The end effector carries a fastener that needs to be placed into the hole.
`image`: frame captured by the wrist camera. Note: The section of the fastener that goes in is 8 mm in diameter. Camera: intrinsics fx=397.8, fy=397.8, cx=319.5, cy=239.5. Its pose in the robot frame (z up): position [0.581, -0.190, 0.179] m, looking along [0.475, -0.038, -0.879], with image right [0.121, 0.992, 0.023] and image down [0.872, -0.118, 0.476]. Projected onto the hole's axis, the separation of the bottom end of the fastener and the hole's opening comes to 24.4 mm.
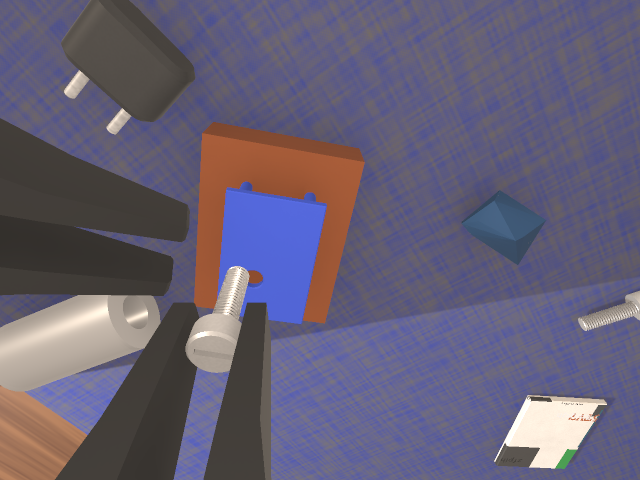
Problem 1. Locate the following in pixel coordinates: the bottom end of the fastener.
[238, 275]

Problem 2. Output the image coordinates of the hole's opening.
[252, 279]

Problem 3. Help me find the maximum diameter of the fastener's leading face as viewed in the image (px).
23

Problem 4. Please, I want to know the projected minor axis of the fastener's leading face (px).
18

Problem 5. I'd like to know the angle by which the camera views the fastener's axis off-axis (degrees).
37

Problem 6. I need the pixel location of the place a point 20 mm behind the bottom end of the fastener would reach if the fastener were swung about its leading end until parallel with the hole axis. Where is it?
[227, 312]

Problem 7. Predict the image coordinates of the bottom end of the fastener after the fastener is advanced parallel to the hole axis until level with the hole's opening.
[247, 240]

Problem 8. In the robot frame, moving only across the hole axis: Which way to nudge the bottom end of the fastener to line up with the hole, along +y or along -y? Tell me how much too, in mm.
1.8 mm -y

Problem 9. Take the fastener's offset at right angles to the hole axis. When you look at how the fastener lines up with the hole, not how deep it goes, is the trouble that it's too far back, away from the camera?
No

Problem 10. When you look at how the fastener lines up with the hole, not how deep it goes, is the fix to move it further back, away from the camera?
Yes

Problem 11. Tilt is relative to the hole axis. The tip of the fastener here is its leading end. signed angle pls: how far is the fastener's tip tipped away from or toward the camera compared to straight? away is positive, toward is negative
-2°

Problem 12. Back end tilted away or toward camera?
away

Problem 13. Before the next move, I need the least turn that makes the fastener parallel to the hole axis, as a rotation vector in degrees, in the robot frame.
[-2, -2, 0]

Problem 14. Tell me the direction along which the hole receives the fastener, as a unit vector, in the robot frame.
[0.00, 0.00, -1.00]

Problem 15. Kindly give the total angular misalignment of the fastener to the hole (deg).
2
